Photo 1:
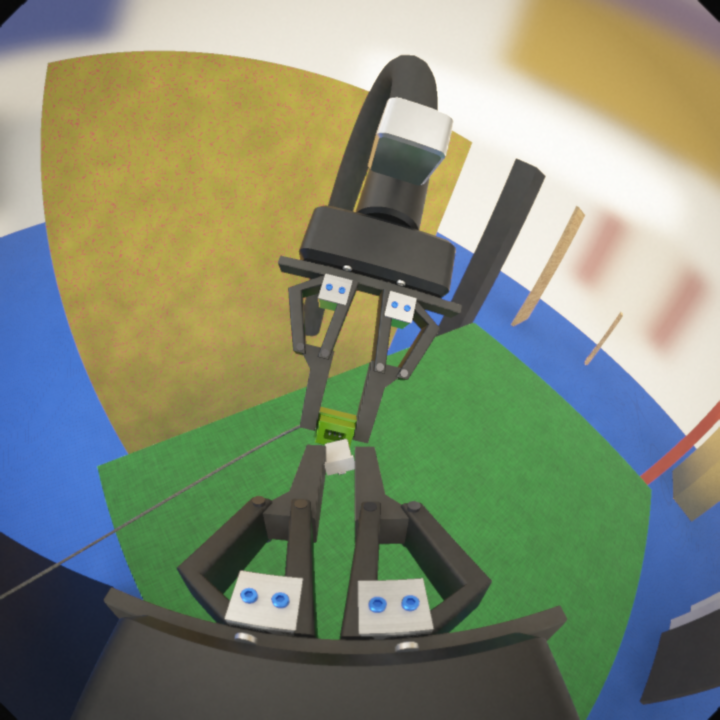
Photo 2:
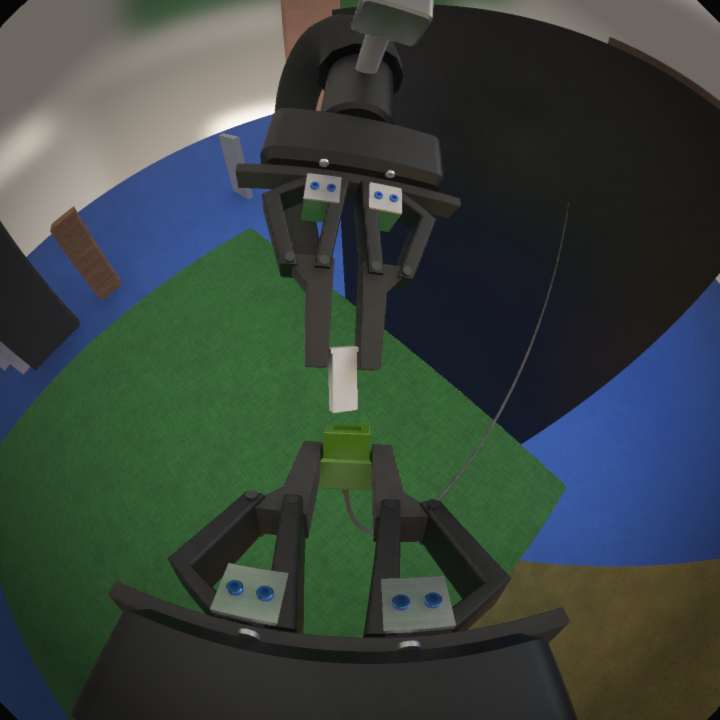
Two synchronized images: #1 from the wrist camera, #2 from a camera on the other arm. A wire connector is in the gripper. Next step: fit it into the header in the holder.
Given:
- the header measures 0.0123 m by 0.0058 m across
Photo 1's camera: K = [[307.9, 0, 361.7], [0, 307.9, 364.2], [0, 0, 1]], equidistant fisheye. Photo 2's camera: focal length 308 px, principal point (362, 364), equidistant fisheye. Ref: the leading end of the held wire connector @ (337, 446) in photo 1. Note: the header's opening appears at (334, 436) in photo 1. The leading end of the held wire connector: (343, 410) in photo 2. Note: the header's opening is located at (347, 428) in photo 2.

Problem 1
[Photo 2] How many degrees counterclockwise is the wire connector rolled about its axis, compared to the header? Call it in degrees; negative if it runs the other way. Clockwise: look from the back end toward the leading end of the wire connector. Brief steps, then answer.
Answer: Across its leading end, its midline runs from (331, 411) to (355, 408)
Matched to the header, that would run from (330, 410) to (356, 410)
So it's rolled about 27° counterclockwise
=> 27

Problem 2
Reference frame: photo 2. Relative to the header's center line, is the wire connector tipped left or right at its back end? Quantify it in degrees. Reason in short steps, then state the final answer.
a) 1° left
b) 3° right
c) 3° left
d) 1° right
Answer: Leading end at (343, 410)
20 mm back along its center line: (342, 367)
If it were straight, that would be at (344, 366)
The difference has a component of 2.0 px left
At about 2.24 px/mm, that's 2.0 / 2.24 = 0.9 mm
Its back end leans asin(0.9 / 20) = 3° that way, so its leading end points right
=> c

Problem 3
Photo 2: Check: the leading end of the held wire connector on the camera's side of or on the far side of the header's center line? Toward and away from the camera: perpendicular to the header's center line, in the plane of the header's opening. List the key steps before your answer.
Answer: Photo 2: leading end at (343, 410), header at (347, 428)
Photo 1: leading end at (337, 446), header at (334, 436)
Let g be the gap along the axis, d the offset away from photo 2's camera, and s the offset to the right in photo 2
s ≈ -2.1 mm
In photo 2 it looks 8.2 mm out along the axis: 0.95 g + 0.31 d = 8.2
In photo 1 it looks 5.4 mm out along the axis: 0.31 g + 0.94 d - 0.15 s = 5.4
Solving: g = 7.7 mm, d = 2.9 mm
=> far side

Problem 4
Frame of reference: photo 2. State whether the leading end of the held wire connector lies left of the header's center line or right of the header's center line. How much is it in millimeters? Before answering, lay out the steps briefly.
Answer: Leading end at (343, 410), header at (347, 428)
Gap along the axis ≈ 7.7 mm
Pushed straight in, it lands at (343, 426)
Its miss has a component of 4.5 px left
Scale that way ≈ 2.18 px/mm
Offset = 4.5 / 2.18 = 2.1 mm
=> left, 2.1 mm

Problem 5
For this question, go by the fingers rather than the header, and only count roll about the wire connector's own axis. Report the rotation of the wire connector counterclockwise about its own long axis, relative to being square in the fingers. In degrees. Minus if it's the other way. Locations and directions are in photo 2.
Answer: 14
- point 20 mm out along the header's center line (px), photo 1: (334, 448)
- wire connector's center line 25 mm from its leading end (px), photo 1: (339, 463)
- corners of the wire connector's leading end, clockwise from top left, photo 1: (325, 443), (346, 438), (349, 448), (327, 453)
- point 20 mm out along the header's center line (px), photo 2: (348, 385)
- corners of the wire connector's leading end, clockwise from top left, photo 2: (329, 410), (352, 407), (357, 410), (333, 413)
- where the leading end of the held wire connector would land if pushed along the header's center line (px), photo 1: (337, 441)
